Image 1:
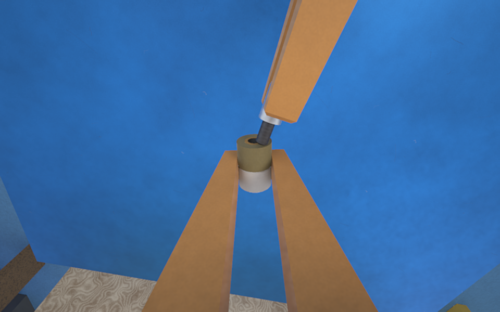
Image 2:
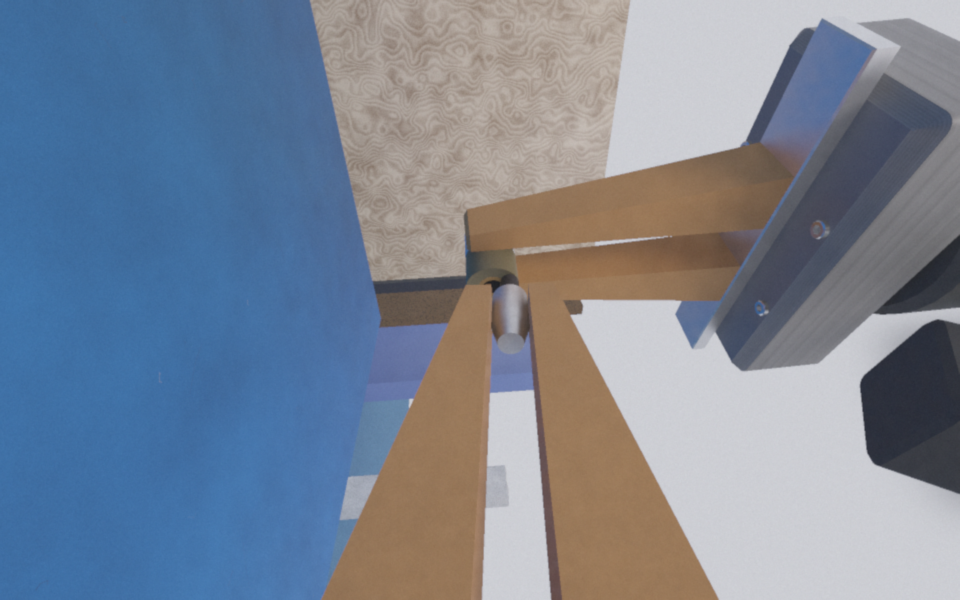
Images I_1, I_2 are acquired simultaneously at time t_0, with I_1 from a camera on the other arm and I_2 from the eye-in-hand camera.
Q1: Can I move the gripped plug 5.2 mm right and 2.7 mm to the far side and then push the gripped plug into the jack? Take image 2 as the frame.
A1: No. That move goes the wrong way. Tilt the gripped plug's tail end 3° right and 20° to the far side, pivoting on its tip. Move the gripped plug 5.2 mm left and 2.7 mm to the far side. Then slide it straight in.
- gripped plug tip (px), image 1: [261, 143]
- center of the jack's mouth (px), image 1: [254, 140]
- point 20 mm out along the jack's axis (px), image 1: [253, 96]
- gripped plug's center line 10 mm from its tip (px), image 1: [268, 122]
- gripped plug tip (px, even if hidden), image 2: [509, 280]
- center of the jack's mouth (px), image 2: [492, 286]
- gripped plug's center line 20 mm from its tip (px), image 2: [510, 317]
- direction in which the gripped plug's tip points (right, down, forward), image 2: [0.05, -0.51, 0.86]
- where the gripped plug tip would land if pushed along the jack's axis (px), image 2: [509, 278]
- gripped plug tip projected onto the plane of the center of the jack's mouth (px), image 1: [261, 145]
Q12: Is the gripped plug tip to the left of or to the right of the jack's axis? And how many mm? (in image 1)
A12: 3.1 mm right
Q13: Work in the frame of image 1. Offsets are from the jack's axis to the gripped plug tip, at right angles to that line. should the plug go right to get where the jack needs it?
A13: no
